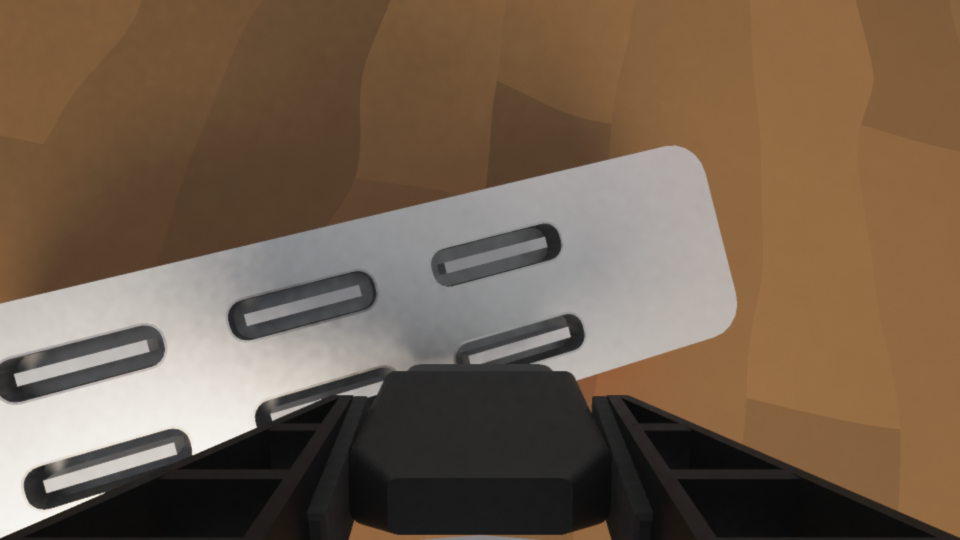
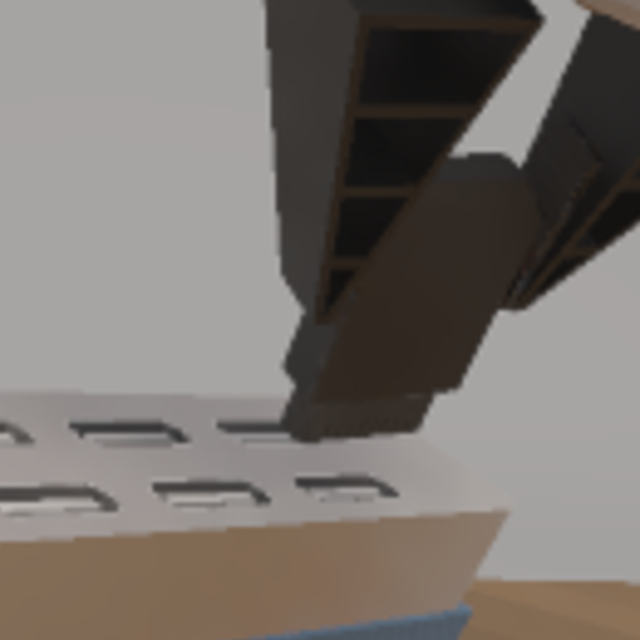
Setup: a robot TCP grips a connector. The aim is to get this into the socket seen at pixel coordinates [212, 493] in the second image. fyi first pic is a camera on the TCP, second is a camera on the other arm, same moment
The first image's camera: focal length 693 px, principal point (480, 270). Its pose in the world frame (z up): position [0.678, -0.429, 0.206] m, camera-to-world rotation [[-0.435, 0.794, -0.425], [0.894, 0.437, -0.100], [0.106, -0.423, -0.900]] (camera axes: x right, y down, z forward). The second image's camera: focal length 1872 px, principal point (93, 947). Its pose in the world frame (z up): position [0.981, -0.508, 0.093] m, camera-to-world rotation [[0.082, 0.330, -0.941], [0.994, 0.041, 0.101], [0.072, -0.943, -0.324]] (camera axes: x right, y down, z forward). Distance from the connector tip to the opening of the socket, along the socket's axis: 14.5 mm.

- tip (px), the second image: (351, 424)
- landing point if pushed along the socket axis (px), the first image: (464, 375)
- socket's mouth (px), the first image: (329, 403)
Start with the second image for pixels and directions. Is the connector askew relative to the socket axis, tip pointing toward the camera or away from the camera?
away
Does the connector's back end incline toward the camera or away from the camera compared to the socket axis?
toward
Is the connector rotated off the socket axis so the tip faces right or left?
right
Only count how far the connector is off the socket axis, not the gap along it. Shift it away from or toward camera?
Toward
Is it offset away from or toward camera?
Away
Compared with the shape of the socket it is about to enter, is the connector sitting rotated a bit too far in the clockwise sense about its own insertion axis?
Yes
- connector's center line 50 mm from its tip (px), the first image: (479, 506)
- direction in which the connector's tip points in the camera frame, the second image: [-0.26, 0.60, 0.75]
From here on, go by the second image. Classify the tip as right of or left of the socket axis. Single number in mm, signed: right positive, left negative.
+16.8
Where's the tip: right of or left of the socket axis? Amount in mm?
right, 16.8 mm
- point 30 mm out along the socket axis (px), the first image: (332, 430)
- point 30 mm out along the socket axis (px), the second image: (286, 330)
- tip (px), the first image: (479, 383)
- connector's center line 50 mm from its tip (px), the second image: (465, 168)
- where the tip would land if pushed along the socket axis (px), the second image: (315, 496)
